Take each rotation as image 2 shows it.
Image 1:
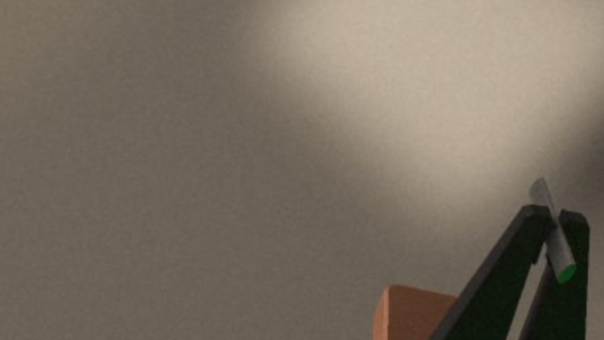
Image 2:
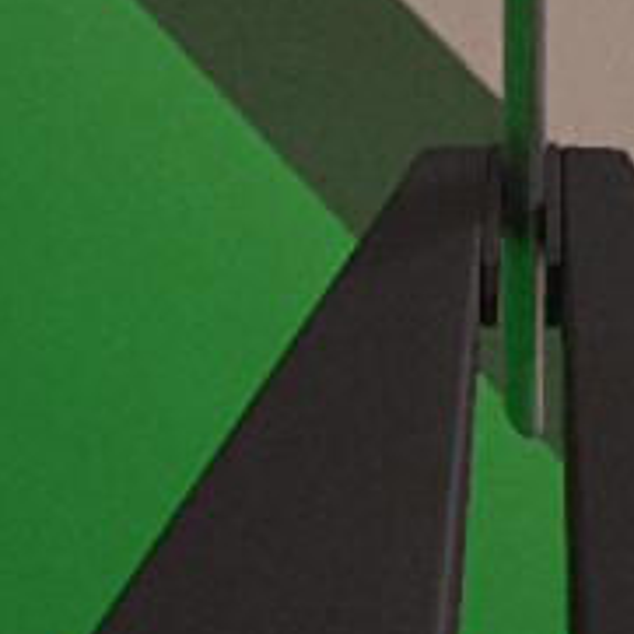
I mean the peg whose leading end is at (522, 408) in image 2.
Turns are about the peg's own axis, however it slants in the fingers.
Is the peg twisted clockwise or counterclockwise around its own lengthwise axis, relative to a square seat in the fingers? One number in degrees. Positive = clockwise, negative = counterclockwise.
-15.2

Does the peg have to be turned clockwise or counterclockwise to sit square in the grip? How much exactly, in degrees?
15.2° clockwise

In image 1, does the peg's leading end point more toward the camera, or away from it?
Toward
